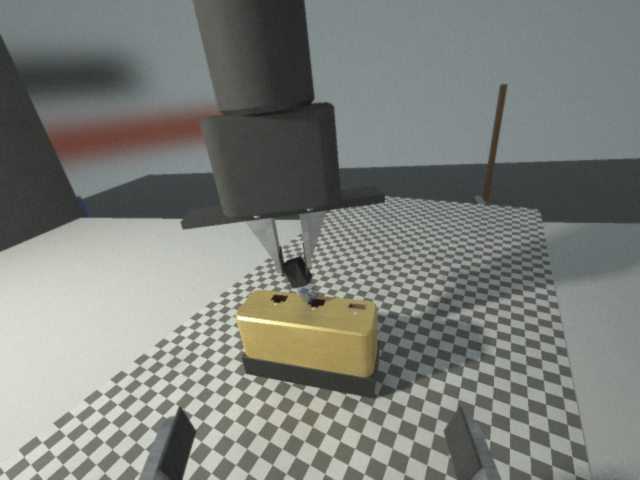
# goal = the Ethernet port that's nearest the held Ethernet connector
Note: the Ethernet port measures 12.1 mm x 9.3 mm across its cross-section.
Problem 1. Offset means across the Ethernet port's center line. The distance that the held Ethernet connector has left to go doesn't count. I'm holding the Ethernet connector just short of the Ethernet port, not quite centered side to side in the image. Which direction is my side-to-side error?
Leftward.

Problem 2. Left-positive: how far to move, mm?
-4.1 mm

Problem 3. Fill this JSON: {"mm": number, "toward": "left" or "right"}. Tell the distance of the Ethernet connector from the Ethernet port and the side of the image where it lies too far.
{"mm": 4.1, "toward": "left"}

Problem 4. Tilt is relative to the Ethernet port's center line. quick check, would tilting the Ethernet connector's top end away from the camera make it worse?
yes

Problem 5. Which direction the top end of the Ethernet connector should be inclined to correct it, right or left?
It should be inclined to the right.
